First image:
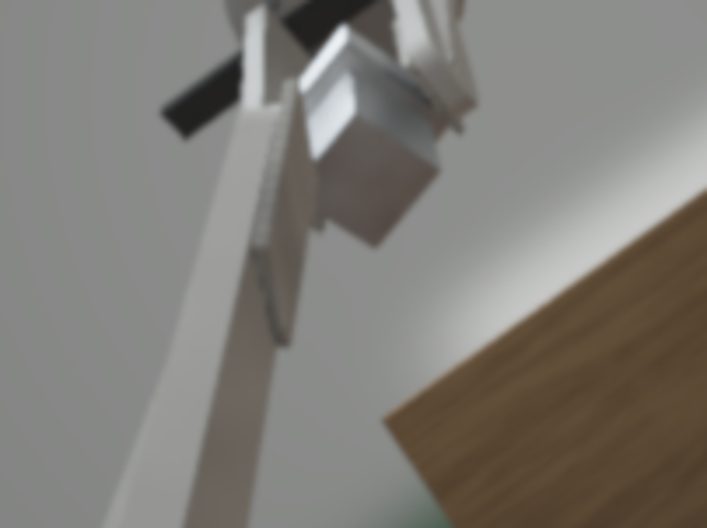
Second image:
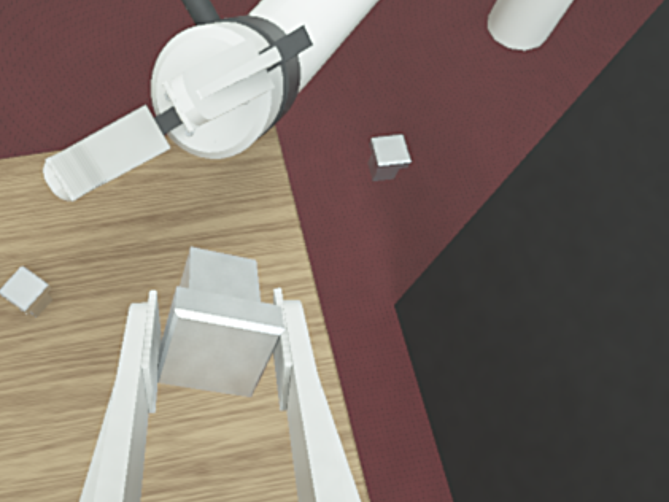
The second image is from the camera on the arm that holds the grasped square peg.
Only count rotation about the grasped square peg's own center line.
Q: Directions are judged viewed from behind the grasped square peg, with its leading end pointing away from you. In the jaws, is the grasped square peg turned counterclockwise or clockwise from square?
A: clockwise
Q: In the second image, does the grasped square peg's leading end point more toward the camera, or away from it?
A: away
